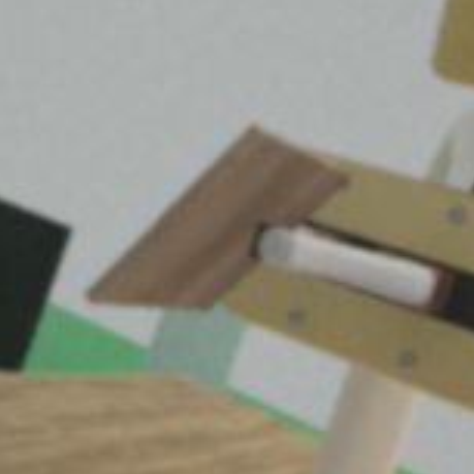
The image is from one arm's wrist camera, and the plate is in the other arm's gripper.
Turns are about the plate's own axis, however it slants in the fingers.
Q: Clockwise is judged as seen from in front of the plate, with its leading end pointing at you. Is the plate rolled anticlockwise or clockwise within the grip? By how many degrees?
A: clockwise, 31°
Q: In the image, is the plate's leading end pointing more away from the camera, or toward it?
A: toward
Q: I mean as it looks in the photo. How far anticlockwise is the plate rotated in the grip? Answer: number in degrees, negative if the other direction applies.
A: -31
